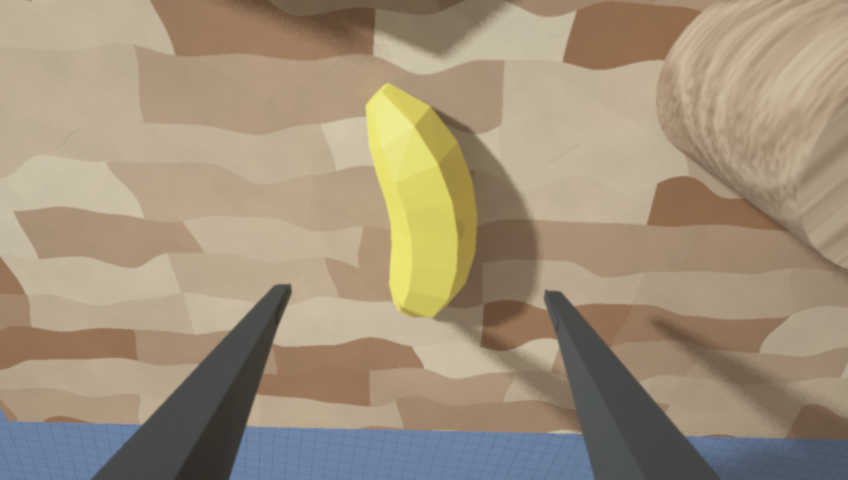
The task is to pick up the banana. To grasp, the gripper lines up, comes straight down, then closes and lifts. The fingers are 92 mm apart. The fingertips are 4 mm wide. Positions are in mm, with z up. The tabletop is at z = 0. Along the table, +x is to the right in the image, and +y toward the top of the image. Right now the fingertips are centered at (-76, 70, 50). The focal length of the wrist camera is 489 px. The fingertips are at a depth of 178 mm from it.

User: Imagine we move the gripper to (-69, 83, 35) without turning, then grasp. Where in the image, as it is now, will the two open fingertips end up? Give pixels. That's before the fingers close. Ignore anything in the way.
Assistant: (317, 238) and (560, 244)

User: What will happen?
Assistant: The fingers miss it, and close on air.
